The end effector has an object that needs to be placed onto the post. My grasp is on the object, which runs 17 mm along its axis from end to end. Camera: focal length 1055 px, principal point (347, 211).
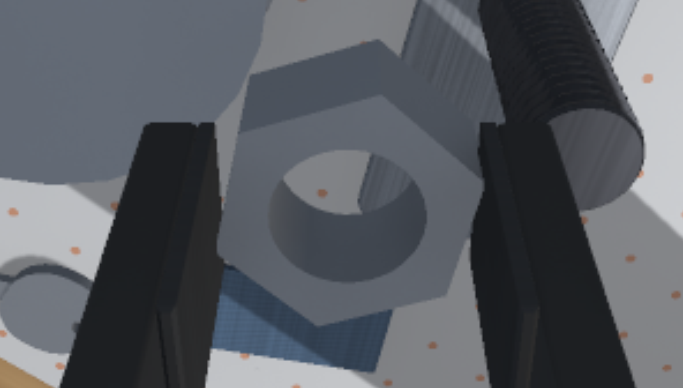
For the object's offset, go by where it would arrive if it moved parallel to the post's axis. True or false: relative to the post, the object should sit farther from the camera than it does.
True
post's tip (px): (582, 161)
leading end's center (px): (347, 154)
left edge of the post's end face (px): (523, 172)
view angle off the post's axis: 33 deg
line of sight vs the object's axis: 30 deg
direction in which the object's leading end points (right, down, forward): [0.00, -0.54, 0.84]
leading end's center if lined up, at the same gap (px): (591, 185)
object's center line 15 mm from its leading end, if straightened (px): (347, 212)
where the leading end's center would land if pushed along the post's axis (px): (347, 130)
